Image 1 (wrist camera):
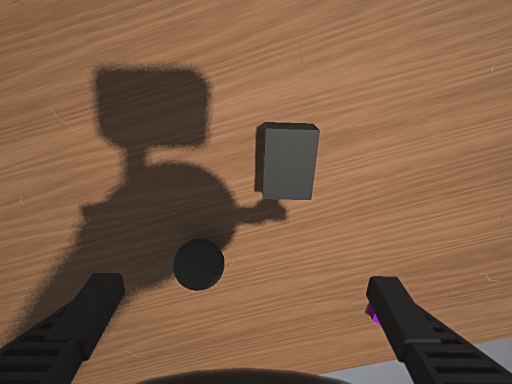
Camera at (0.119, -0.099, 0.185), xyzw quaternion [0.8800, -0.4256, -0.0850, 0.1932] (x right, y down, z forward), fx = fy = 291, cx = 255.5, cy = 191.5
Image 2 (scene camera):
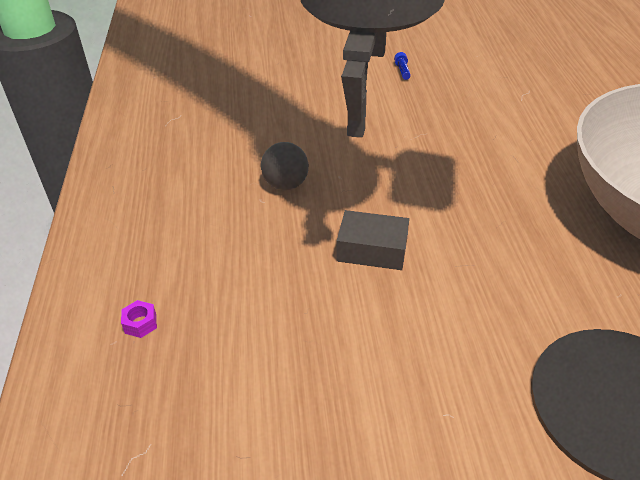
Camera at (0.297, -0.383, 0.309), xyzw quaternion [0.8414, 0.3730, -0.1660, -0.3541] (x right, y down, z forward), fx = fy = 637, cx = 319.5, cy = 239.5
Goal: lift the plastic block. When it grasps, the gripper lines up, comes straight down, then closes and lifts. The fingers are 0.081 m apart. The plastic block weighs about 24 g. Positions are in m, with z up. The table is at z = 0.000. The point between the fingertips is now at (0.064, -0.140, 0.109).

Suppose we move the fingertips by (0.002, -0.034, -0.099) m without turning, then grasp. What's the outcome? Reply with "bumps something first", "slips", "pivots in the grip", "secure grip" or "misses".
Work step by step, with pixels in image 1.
Open fingertips: (230, 202) and (350, 205)
Their height above the table: 0.011 m
Way in: clear.
Between the pads: nothing. They close 0.004 m to the side of it.
Answer: misses
